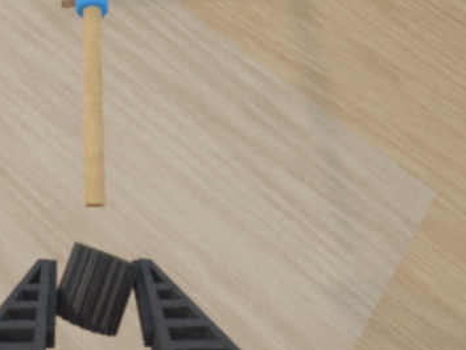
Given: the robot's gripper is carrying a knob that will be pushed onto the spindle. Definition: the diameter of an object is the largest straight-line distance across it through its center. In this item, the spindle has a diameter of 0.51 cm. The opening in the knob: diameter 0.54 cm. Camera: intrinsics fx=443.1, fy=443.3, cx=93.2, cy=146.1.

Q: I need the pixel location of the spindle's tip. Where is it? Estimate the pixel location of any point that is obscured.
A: [95, 205]
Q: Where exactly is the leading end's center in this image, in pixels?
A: [107, 254]
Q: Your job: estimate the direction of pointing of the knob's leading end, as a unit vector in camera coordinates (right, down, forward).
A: [0.35, -0.92, 0.17]
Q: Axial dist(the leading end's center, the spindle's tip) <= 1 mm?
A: No
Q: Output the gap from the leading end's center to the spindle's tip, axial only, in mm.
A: 12.2 mm
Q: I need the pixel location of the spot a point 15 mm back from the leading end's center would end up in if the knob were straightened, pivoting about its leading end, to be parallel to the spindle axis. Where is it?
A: [108, 325]
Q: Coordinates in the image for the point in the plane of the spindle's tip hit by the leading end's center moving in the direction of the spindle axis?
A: [106, 201]
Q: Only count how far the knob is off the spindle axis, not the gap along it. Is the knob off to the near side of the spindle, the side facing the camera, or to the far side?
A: near
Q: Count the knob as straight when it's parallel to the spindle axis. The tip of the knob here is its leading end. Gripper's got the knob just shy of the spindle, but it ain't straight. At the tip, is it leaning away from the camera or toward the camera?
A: Toward
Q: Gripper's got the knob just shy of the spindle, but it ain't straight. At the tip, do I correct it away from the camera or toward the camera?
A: Away
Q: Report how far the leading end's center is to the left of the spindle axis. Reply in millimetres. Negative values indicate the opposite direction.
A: -2.7
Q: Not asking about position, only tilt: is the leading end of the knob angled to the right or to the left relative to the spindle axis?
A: Right
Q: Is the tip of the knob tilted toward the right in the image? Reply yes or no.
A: yes
